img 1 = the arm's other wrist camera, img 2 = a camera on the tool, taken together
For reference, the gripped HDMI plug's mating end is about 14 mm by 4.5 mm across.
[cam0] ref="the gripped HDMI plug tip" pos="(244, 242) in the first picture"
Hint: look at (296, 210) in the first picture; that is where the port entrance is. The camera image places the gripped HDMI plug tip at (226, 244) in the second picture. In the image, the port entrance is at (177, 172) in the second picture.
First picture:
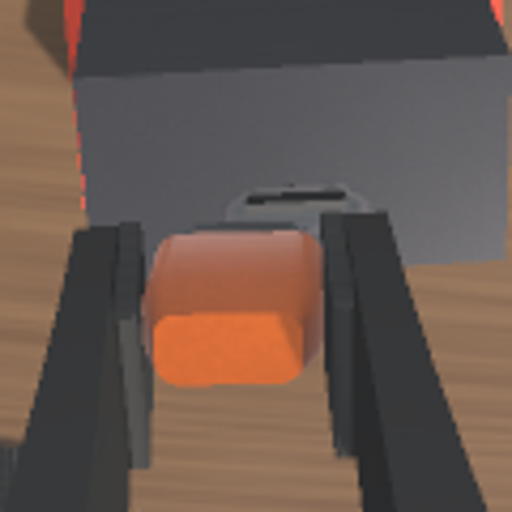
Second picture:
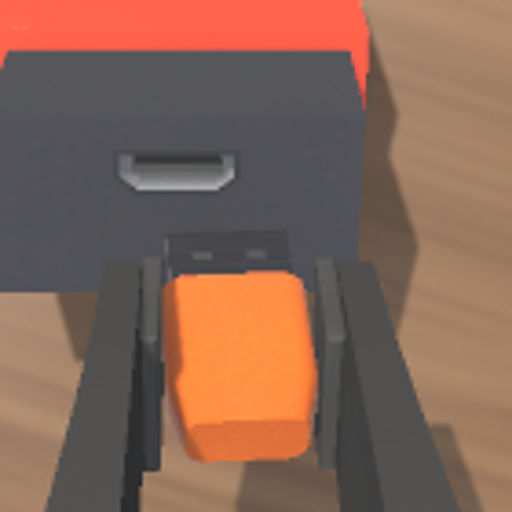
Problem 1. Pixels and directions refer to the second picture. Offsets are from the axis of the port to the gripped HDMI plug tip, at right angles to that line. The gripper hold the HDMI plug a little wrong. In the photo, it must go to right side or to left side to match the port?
Left side
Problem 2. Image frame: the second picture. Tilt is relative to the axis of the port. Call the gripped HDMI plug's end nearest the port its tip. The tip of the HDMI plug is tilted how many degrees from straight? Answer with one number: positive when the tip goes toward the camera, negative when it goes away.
+13°
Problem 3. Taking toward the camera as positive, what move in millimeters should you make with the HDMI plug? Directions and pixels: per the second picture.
3.5 mm
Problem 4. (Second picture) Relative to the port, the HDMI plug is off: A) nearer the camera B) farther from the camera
B
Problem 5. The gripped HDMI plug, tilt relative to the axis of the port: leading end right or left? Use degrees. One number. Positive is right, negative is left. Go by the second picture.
-4
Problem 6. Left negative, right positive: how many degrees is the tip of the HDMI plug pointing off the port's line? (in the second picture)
-4°
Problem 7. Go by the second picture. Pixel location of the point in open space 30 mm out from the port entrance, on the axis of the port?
(172, 300)
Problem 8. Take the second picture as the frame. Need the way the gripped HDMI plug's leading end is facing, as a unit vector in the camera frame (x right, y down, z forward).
[-0.06, -0.64, 0.77]
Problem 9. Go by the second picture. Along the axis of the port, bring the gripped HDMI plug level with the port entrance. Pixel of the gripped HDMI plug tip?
(224, 197)
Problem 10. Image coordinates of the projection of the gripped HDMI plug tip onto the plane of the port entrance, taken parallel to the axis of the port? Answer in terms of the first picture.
(241, 186)
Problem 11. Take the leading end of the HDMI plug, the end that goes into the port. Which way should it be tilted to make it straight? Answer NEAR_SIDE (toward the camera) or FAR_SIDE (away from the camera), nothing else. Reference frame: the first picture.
NEAR_SIDE
